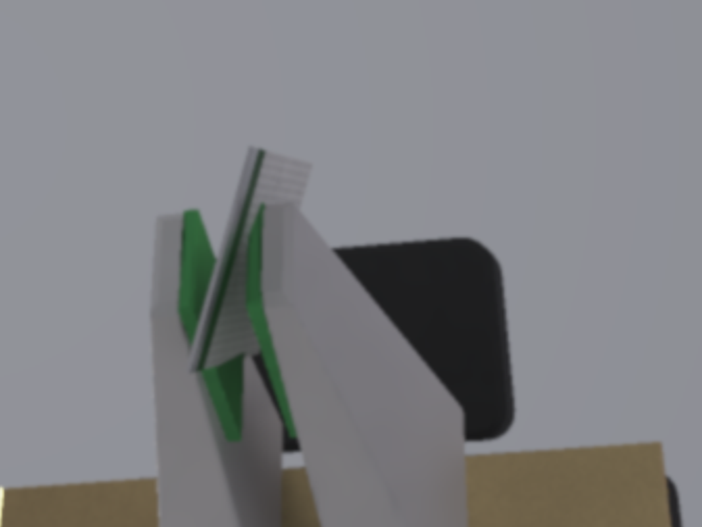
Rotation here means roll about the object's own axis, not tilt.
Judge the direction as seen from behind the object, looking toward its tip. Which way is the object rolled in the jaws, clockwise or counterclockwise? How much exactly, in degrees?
counterclockwise, 22 degrees
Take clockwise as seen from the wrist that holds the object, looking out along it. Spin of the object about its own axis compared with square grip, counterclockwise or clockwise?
counterclockwise
